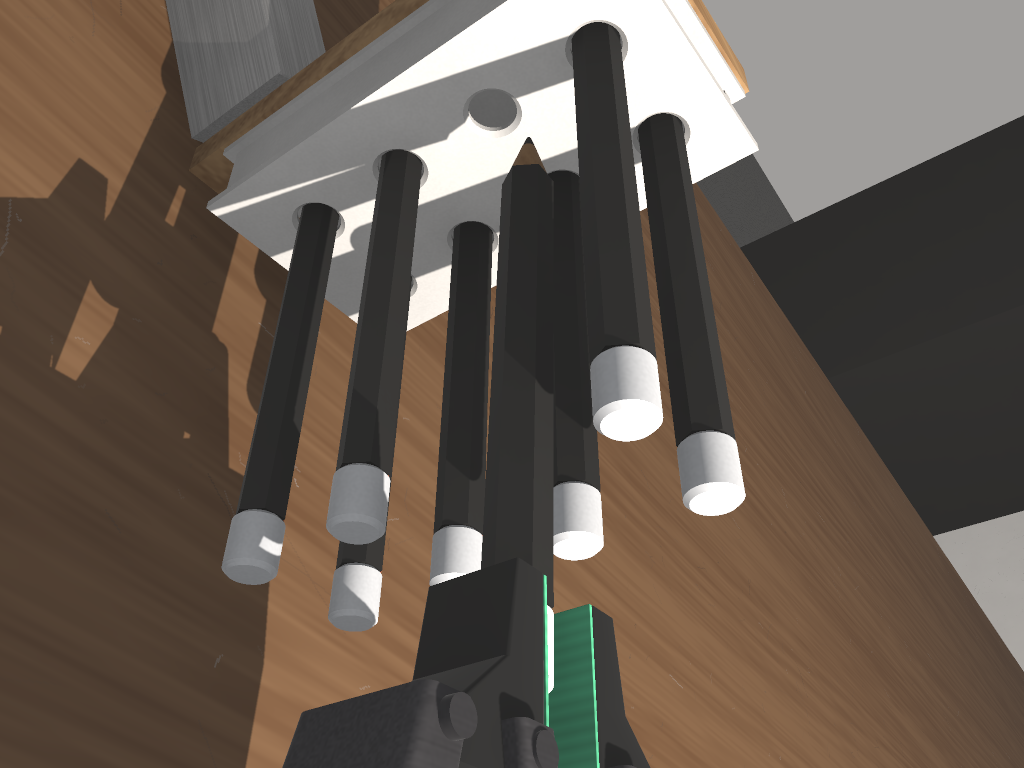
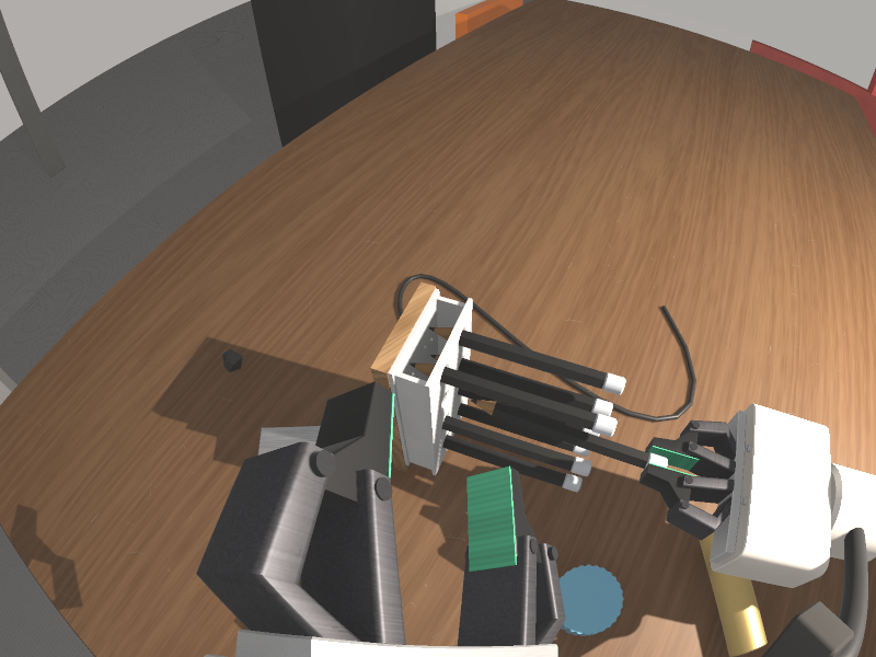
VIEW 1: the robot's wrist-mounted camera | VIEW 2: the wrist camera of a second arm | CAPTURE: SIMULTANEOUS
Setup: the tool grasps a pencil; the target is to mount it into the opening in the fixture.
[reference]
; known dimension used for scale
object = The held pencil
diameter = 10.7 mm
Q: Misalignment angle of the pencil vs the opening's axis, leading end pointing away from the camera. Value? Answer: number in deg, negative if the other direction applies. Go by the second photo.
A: 1

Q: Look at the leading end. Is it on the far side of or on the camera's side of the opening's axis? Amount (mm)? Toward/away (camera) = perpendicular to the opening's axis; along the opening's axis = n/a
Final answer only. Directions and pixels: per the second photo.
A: 9 mm to the camera's side

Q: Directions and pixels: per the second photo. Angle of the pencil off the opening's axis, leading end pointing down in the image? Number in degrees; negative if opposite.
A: -2

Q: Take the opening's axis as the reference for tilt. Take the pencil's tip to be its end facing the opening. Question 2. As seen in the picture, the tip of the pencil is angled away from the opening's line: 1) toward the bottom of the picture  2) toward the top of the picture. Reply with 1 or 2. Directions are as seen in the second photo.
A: 2

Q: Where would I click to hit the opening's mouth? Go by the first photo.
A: (492, 113)

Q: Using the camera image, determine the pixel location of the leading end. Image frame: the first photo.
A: (528, 139)

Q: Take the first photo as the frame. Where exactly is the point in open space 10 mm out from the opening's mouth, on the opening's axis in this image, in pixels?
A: (491, 140)

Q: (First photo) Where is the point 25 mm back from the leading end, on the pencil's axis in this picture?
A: (526, 214)

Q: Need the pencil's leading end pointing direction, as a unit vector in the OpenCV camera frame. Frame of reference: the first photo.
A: [0.02, -0.77, 0.64]

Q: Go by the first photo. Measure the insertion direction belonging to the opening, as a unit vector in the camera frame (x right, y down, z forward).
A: [0.00, -0.79, 0.61]

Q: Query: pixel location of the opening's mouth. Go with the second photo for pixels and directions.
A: (444, 400)

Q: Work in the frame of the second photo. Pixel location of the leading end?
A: (471, 400)

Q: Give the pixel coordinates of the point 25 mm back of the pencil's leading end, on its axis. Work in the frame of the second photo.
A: (510, 414)

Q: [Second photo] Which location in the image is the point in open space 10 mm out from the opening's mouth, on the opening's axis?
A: (460, 405)

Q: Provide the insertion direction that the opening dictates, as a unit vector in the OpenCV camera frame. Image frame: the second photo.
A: [-0.92, -0.28, 0.26]

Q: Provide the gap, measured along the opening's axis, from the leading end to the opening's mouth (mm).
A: 17

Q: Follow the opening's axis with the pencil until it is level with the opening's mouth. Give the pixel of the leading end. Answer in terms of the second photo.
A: (444, 391)

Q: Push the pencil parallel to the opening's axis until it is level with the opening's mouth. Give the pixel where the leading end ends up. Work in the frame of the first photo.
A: (528, 92)
